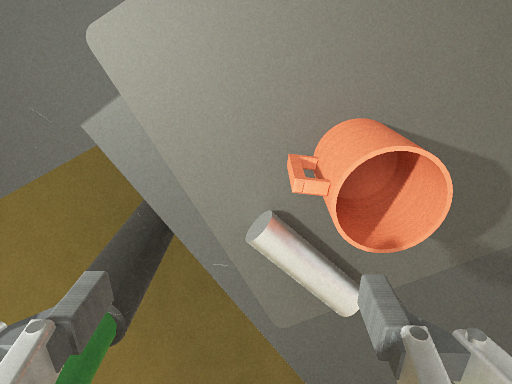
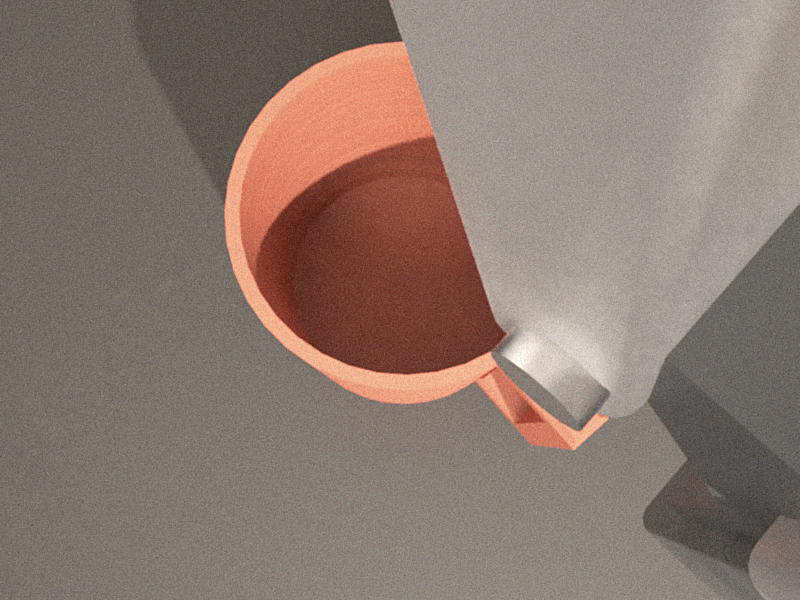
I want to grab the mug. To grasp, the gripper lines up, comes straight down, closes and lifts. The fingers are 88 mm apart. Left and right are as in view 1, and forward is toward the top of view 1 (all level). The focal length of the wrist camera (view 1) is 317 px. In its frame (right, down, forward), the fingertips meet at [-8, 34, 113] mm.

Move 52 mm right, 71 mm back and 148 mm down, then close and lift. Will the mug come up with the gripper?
No.

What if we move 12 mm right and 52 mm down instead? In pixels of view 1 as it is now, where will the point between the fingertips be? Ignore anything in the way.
[266, 217]

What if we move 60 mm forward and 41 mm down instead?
[238, 99]
